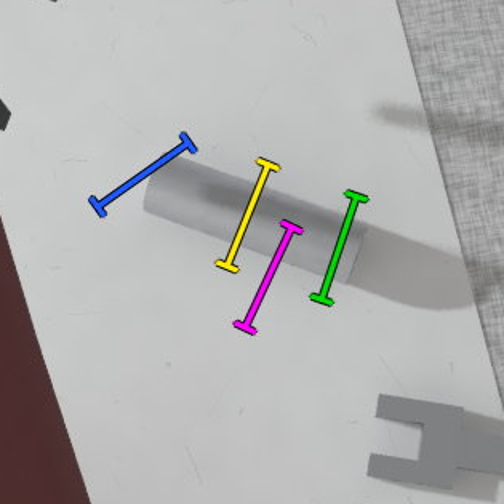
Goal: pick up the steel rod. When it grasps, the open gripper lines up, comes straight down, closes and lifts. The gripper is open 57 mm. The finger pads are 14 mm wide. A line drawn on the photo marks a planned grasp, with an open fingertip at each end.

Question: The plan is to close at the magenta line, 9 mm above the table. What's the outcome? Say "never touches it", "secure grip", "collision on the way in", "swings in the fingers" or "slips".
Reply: collision on the way in
